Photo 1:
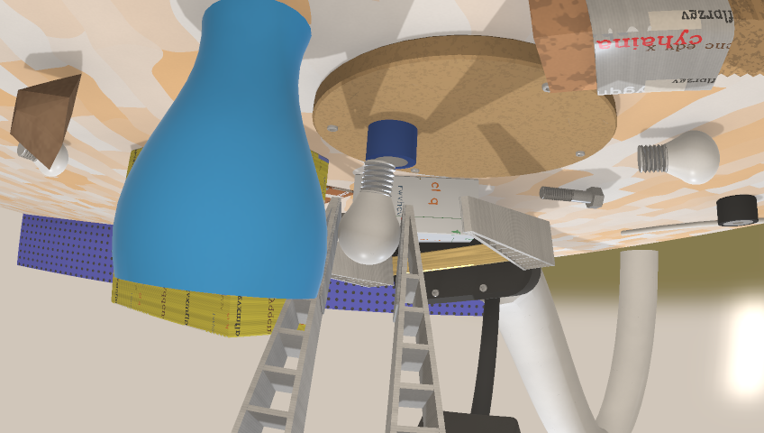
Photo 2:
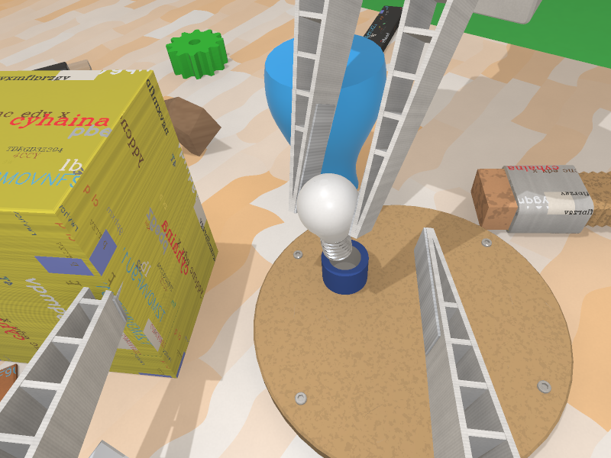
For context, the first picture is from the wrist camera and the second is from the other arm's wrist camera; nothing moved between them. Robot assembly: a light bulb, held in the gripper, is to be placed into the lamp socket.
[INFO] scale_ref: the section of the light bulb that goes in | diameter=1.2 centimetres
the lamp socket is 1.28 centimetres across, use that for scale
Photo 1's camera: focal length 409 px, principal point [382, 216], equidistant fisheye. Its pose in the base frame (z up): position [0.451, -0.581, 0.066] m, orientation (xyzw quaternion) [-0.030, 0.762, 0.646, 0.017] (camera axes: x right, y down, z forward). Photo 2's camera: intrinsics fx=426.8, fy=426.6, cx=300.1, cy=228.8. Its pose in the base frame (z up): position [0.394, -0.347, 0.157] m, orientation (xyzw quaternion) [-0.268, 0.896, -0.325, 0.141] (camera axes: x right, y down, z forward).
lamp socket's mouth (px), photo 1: [390, 161]
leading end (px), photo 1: [380, 163]
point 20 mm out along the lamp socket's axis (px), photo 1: [387, 215]
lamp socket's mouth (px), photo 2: [344, 256]
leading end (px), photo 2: [337, 249]
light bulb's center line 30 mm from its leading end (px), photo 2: [326, 197]
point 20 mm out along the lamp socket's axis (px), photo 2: [344, 223]
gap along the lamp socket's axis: 1.2 mm
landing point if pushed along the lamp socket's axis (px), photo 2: [337, 251]
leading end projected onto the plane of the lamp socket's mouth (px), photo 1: [380, 160]
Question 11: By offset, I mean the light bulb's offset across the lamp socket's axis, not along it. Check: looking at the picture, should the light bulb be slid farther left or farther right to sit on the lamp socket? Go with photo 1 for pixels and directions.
Farther right
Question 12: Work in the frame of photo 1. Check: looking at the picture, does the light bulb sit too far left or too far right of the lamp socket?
Too far left
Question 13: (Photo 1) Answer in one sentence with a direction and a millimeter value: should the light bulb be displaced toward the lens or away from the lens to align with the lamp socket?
It should be displaced 0.9 mm away from the lens.
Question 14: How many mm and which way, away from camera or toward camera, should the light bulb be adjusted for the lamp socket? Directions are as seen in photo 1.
0.9 mm away from the camera.
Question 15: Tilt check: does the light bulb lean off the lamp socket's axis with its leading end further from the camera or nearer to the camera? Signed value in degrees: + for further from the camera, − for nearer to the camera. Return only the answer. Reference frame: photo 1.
-4
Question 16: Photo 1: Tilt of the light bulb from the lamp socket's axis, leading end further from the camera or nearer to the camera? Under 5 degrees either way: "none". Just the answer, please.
none
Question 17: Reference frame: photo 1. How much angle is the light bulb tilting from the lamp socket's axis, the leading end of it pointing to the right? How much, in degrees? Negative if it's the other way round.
5
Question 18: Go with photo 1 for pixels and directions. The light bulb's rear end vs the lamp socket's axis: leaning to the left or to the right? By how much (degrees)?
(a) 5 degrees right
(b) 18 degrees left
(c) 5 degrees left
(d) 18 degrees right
c
